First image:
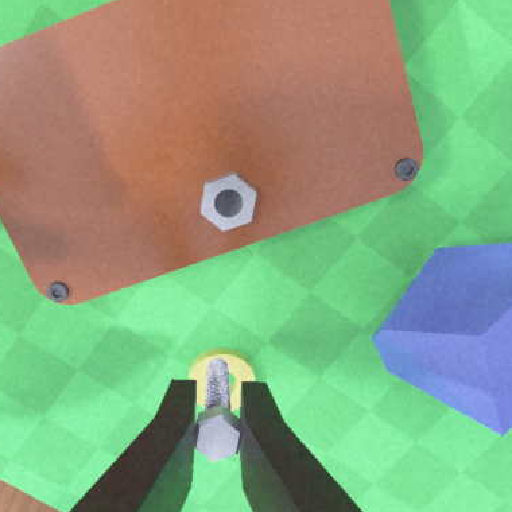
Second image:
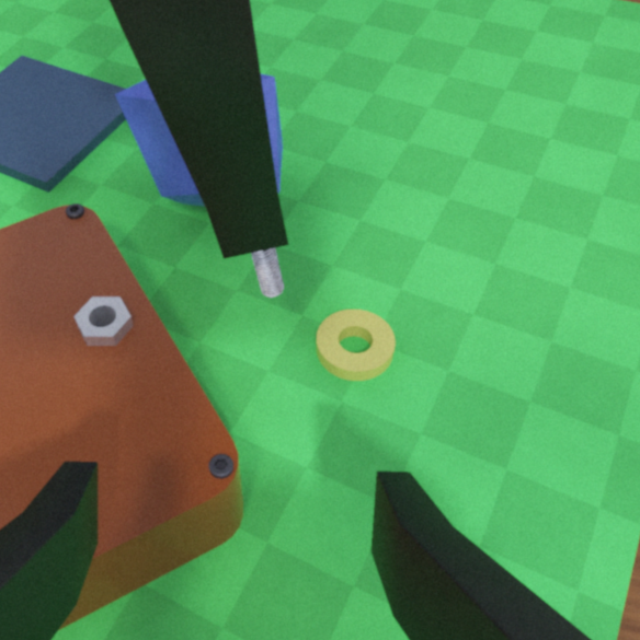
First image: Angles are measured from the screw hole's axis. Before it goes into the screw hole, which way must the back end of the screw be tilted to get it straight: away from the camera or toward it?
The back end must be tilted 8.4° away from the camera.

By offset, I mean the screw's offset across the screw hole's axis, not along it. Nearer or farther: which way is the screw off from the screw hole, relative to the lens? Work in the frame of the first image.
Farther

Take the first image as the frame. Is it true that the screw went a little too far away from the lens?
Yes

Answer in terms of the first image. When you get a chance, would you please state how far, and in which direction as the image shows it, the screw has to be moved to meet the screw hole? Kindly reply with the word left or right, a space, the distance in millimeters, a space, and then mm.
right 7.0 mm

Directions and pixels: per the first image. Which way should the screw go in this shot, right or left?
It should go right.
